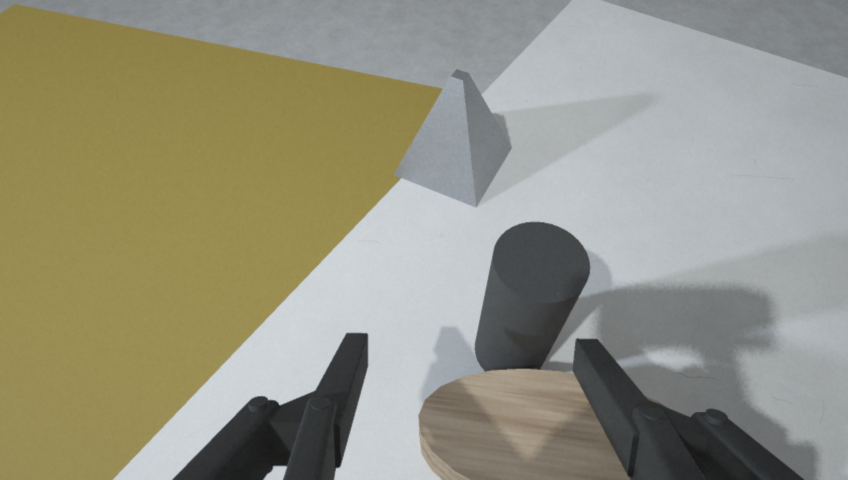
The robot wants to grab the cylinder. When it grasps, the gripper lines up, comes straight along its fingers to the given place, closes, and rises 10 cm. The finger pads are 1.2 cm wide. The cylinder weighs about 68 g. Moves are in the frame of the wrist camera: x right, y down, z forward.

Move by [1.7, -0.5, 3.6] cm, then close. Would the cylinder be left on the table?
No.
